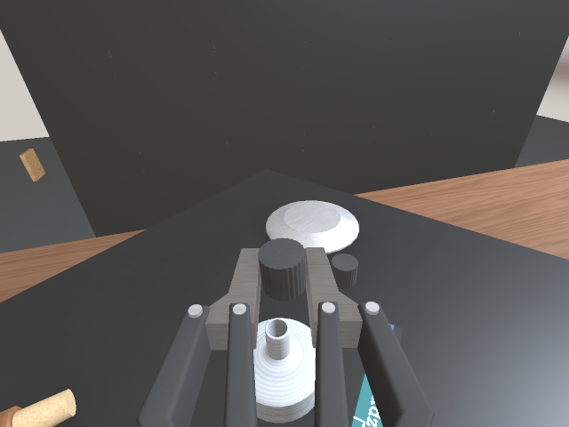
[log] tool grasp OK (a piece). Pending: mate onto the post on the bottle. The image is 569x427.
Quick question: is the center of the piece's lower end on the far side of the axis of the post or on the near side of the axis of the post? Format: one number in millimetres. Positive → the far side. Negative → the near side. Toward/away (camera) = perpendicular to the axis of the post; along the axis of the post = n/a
1
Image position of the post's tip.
(277,328)
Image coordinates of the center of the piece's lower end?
(284,283)
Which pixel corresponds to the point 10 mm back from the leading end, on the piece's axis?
(282,267)
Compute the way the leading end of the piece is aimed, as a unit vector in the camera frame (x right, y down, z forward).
[0.06, 0.83, 0.55]
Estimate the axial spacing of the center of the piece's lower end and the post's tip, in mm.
31
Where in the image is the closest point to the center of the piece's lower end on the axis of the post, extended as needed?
(274,285)
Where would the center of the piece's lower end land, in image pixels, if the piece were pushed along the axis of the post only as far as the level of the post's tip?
(286,326)
